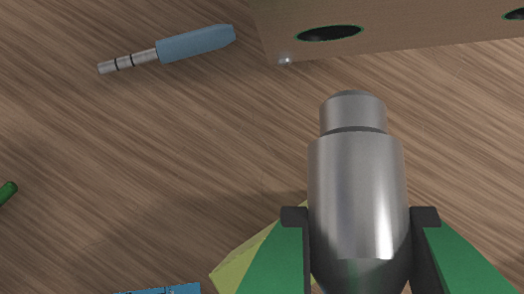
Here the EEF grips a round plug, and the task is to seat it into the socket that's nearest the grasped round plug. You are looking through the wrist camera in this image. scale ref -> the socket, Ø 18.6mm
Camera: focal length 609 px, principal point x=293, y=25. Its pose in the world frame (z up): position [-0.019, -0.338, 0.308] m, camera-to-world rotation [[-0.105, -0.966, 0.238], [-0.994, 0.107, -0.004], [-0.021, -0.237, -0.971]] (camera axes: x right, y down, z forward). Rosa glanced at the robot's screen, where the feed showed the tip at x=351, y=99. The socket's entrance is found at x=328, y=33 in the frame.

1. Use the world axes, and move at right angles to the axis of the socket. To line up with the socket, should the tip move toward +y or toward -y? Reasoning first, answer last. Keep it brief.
Move to the right ≈ -4.1 mm, along [0.00, -1.00, 0.07]
Move away from the viewer ≈ 3.3 mm, along [0.00, -0.07, -1.00]
y: -4.1 × -1.0 + 3.3 × -0.07 = 3.9 mm
So: +y
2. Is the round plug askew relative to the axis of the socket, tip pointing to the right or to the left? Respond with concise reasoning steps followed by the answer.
Tip at x=351, y=99
30 mm back along its center line: x=357, y=210
If it were straight, that would be at x=366, y=213
The difference has a component of 8.5 px to the left
At about 3.95 px/mm, that's 8.5 / 3.95 = 2.2 mm
Its back end leans asin(2.2 / 30) = 4° that way, so its tip points to the right
So: Right
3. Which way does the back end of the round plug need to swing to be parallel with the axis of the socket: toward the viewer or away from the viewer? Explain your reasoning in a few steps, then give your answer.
If it were straight, the round plug would be seen about 84° from end-on
It's seen about 66° from end-on
Its back end leans 84 - 66 = 18° toward the viewer, so its tip points away from the viewer
So: Away
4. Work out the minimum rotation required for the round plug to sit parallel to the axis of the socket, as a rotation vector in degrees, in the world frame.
[0, -17, 5]
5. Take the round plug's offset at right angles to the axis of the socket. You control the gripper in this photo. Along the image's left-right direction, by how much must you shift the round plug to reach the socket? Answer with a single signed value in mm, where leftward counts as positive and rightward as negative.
+4.1 mm
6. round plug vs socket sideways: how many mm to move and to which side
4.1 mm, left
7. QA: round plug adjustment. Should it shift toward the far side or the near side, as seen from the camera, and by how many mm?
Far side, 3.3 mm
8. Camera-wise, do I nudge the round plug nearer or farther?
farther
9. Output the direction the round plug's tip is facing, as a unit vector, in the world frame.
[0.95, -0.09, -0.30]
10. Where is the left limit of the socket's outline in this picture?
x=296, y=37
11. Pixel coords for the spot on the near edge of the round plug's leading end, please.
x=351, y=89
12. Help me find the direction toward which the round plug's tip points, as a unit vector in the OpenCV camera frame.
[0.00, -0.86, 0.51]
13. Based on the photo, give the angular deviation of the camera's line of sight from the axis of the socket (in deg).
77°
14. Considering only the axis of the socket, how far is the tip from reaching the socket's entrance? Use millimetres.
19.8 mm
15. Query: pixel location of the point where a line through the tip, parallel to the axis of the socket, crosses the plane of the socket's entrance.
x=342, y=29
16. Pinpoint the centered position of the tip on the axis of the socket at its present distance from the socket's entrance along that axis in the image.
x=337, y=102
